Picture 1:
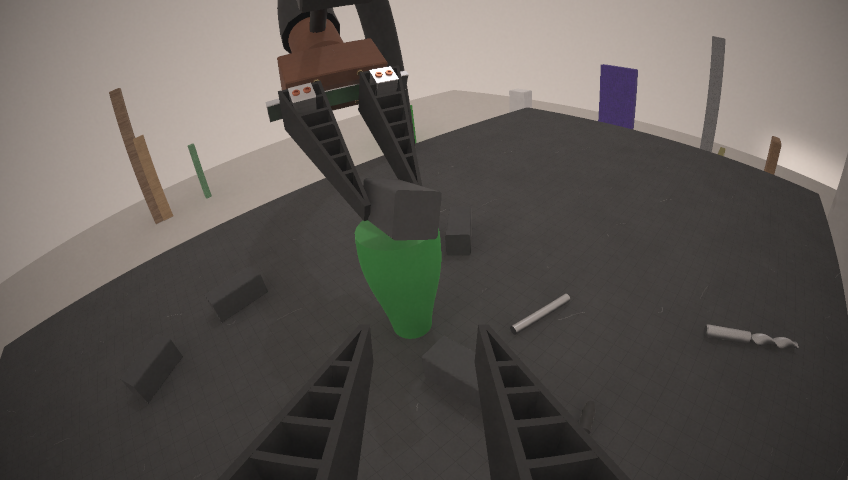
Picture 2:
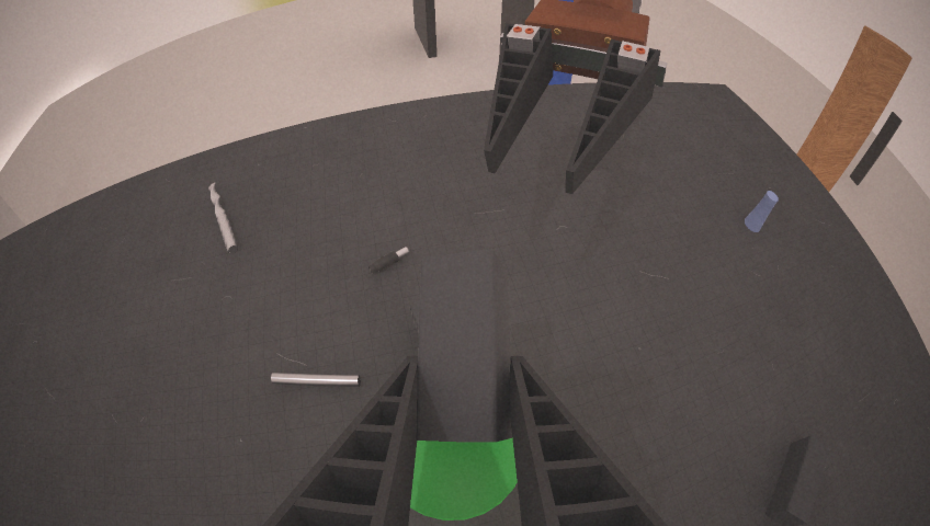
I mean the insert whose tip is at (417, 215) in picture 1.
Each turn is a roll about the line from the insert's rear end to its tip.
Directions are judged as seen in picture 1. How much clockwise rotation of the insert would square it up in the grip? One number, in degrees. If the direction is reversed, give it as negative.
-18
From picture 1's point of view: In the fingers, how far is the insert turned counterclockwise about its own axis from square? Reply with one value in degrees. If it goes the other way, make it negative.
-18
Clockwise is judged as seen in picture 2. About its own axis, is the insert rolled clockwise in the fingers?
No
